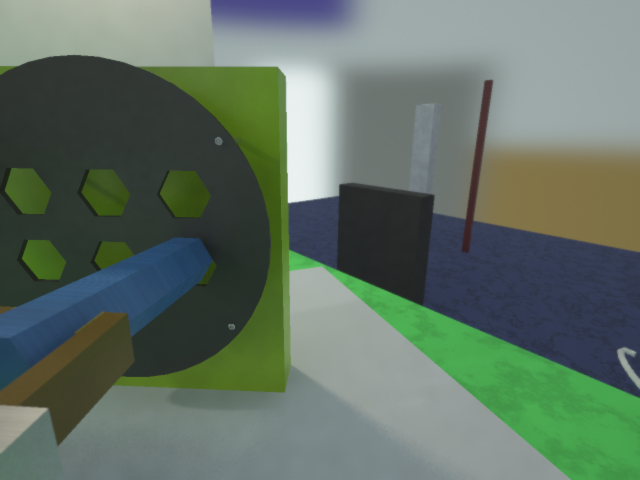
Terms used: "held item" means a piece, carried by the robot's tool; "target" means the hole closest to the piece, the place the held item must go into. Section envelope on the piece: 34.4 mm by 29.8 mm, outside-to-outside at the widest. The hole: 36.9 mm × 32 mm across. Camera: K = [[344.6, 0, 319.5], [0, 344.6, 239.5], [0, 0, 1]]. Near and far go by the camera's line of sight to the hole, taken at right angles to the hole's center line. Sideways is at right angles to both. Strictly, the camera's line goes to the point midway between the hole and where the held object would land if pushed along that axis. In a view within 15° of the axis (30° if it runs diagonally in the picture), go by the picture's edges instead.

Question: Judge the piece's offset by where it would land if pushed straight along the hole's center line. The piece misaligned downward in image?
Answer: No
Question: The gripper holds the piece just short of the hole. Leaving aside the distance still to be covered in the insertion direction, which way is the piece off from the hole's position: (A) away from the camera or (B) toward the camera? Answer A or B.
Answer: B
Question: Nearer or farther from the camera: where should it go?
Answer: farther
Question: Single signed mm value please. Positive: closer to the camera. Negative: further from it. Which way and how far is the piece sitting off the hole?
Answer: 4
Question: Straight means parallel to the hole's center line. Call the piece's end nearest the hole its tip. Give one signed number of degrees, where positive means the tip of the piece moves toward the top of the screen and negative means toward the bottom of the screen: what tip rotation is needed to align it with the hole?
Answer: 4.1
